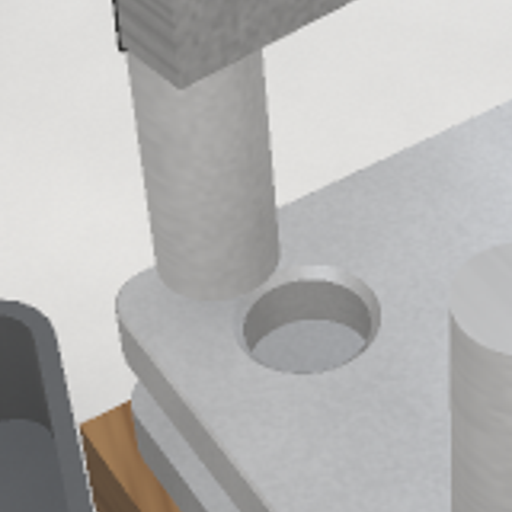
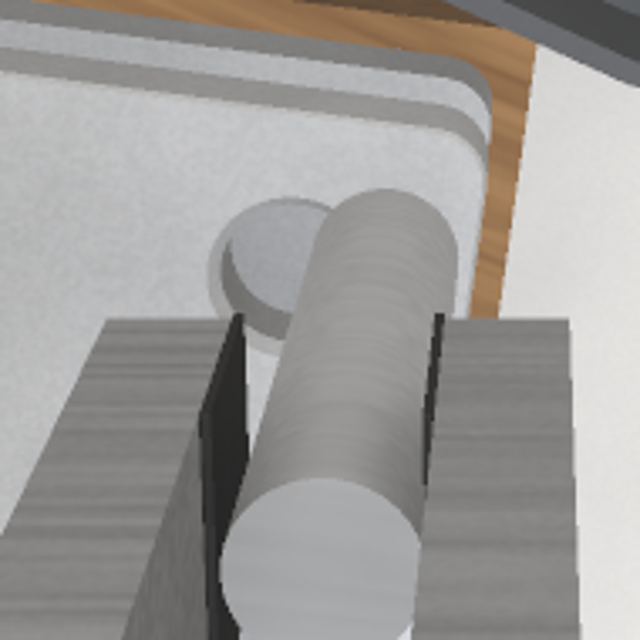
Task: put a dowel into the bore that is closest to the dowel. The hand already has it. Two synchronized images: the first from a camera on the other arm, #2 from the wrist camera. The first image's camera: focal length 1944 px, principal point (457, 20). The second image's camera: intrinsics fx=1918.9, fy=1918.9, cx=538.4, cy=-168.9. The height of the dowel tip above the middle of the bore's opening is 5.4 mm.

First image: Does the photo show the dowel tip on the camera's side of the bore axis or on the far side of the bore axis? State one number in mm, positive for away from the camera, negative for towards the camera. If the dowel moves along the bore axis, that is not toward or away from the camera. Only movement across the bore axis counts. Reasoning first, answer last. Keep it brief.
The first image: tip at (217, 256), bore at (306, 317)
The second image: tip at (385, 258), bore at (291, 278)
Let g be the gap along the axis, d the offset away from the first image's camera, and s the offset to the right in the first image
s ≈ -8.7 mm
In the first image it looks 7.2 mm out along the axis: 0.69 g + 0.72 d + 0.02 s = 7.2
In the second image it looks 7.5 mm across the axis (right is positive): 0.96 d - 0.29 s = 7.5
Solving: g = 5.3 mm, d = 5.2 mm
So: 5.2
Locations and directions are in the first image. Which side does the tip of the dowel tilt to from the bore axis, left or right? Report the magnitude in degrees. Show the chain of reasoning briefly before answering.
Tip at (217, 256)
20 mm back along its center line: (201, 111)
If it were straight, that would be at (201, 111)
The difference has a component of 0.0 px right
At about 10.14 px/mm, that's 0.0 / 10.14 = 0.0 mm
Its back end leans asin(0.0 / 20) = 0° that way
So: 0°
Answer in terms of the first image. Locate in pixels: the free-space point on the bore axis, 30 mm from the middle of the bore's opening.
(289, 100)
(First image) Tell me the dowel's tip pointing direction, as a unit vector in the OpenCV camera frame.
[0.01, 0.79, 0.61]
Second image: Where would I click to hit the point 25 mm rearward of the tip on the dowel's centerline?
(360, 388)
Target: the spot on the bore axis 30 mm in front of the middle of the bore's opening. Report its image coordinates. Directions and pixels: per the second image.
(242, 436)
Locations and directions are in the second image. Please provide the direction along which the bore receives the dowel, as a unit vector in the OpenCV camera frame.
[0.00, -0.18, 0.98]
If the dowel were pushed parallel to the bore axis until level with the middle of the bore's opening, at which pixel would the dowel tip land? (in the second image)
(390, 235)
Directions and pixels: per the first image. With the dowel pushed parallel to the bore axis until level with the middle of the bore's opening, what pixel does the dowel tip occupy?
(222, 292)
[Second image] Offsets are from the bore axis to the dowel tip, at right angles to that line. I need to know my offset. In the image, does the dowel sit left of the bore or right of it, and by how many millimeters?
Right of it, 7.8 mm
